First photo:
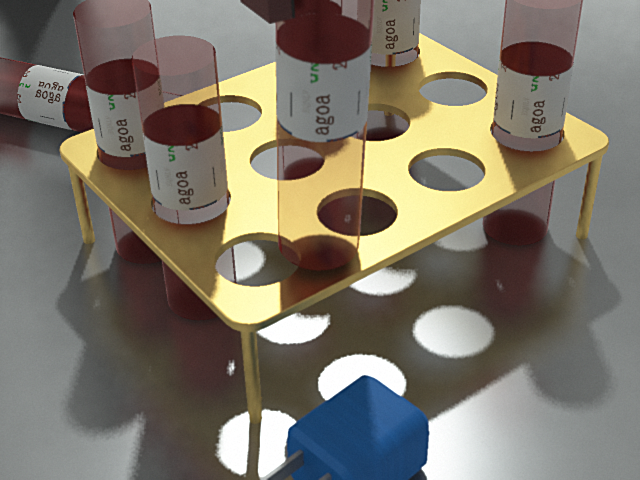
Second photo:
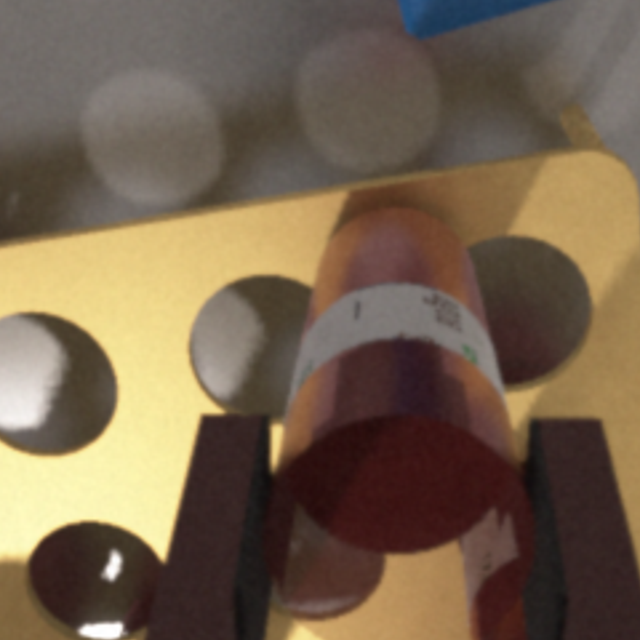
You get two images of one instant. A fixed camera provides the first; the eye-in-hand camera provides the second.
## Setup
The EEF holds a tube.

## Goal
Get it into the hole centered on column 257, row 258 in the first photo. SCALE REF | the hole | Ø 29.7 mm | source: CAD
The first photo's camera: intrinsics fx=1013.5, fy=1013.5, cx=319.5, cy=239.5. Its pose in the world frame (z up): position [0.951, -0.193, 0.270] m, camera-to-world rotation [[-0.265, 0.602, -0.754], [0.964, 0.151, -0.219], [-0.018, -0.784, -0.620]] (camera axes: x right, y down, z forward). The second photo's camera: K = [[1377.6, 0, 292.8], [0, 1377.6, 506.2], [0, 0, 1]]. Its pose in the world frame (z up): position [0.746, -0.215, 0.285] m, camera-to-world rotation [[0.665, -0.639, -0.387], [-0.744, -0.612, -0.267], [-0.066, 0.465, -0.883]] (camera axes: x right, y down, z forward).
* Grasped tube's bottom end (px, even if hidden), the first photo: [318, 243]
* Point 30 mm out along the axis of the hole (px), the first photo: [252, 187]
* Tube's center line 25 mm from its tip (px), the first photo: [320, 188]
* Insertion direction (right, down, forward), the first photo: [0.02, 0.78, 0.62]
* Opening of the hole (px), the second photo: [508, 316]
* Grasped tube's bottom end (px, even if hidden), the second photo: [394, 286]
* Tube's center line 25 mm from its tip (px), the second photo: [395, 324]
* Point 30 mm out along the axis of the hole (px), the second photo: [522, 380]
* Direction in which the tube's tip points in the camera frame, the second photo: [0.06, -0.39, 0.92]
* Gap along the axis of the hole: 3.2 mm
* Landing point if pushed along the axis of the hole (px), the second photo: [394, 280]
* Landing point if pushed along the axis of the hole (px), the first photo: [318, 251]

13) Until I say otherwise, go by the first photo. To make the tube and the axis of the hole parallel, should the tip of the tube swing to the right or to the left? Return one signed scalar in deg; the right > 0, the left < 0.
+1.8

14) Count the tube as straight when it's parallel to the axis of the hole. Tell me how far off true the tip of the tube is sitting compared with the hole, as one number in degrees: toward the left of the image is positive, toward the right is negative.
1.8°

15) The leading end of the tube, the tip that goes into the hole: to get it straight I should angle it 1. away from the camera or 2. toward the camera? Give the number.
2

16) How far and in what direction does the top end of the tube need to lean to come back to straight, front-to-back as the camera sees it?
4.4° away from the camera

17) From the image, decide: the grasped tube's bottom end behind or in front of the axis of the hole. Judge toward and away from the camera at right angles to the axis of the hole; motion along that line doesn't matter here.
Behind

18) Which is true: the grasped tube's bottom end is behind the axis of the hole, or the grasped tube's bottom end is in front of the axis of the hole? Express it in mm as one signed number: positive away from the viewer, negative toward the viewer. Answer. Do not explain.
+2.4

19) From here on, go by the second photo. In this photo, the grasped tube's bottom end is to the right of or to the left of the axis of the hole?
Left
